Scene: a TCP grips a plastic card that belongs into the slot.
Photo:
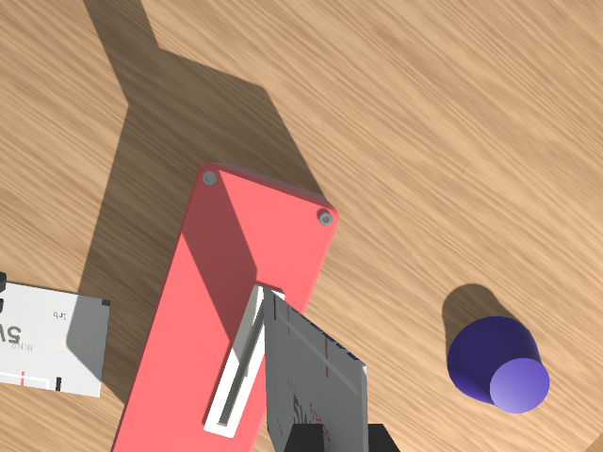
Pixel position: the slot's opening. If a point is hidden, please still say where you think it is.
(243, 364)

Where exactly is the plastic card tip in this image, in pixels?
(266, 357)

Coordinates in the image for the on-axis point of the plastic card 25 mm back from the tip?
(281, 383)

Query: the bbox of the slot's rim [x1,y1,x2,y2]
[218, 299, 269, 425]

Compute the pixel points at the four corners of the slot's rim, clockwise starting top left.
(262, 299), (269, 302), (225, 425), (218, 423)

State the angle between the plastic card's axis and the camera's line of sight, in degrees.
22

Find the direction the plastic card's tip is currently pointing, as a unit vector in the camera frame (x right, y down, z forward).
[-0.28, 0.01, 0.96]

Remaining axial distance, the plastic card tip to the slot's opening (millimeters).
7 mm

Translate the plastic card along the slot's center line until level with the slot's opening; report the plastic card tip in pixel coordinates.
(267, 347)

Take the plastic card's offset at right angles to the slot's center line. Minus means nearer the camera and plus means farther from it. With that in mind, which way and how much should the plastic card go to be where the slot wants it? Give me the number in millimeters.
+9 mm

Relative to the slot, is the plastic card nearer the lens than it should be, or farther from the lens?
Nearer

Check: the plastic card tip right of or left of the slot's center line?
right

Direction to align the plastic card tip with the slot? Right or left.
left

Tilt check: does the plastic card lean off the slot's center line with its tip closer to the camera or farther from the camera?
farther

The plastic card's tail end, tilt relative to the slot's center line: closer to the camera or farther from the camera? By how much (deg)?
13° closer

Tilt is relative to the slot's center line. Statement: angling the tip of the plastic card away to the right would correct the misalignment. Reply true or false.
true

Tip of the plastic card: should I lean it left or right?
Right.

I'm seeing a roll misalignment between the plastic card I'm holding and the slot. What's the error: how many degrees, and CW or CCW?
20° CCW
